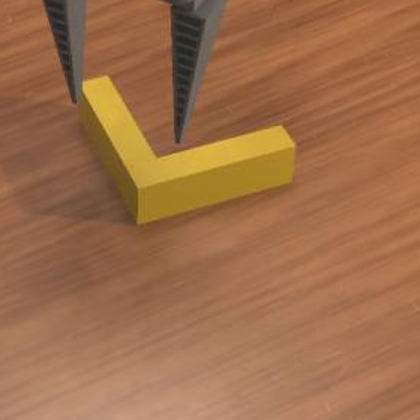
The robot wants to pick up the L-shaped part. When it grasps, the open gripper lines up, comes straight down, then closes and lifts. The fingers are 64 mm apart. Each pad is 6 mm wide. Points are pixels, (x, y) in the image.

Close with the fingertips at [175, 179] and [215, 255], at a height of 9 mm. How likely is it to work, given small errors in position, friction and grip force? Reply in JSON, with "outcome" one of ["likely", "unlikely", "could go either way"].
{"outcome": "could go either way"}
